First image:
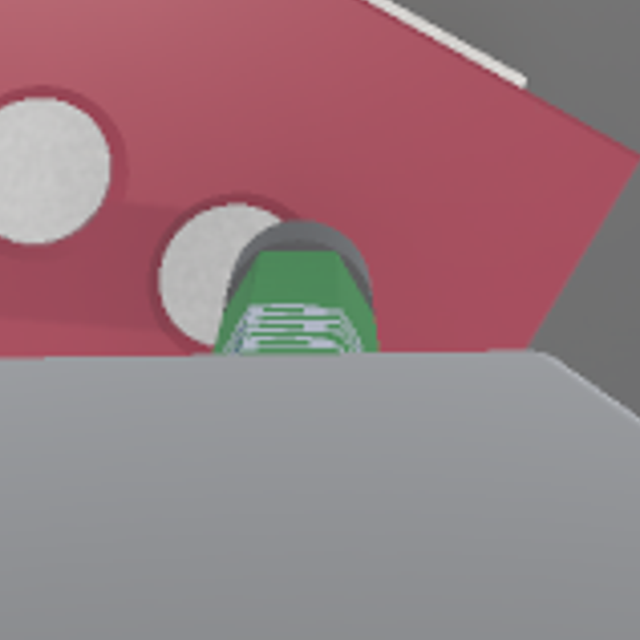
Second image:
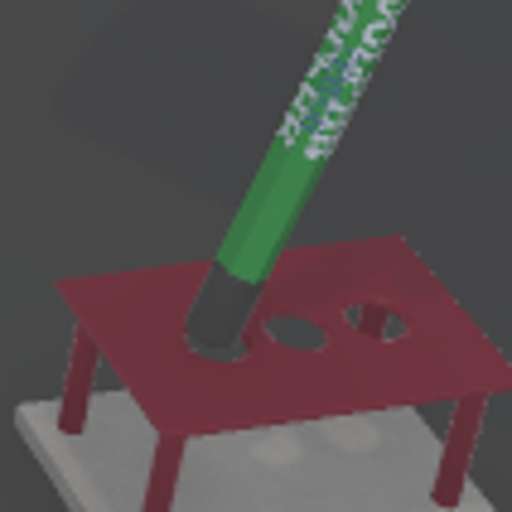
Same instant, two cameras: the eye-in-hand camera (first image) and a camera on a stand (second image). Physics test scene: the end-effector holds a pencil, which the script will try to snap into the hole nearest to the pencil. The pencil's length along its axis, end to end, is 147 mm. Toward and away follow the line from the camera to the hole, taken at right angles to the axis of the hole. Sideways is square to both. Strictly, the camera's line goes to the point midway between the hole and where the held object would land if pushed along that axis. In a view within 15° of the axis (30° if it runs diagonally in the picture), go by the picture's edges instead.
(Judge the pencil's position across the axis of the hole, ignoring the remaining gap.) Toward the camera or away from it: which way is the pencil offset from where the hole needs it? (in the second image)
Toward
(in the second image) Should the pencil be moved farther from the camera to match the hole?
Yes
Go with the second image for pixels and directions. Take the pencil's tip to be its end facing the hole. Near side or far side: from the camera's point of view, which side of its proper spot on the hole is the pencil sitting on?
Near side
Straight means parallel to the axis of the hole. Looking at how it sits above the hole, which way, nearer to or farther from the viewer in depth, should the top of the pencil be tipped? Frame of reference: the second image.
Toward the viewer
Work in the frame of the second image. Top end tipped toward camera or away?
away
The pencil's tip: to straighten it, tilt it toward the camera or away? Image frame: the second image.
Away, by 11°.
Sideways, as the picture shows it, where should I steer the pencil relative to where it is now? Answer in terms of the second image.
Further right
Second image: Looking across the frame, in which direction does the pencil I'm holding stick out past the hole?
To the left.
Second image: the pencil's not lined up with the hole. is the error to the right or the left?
to the left
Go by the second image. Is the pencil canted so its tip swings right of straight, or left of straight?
Left
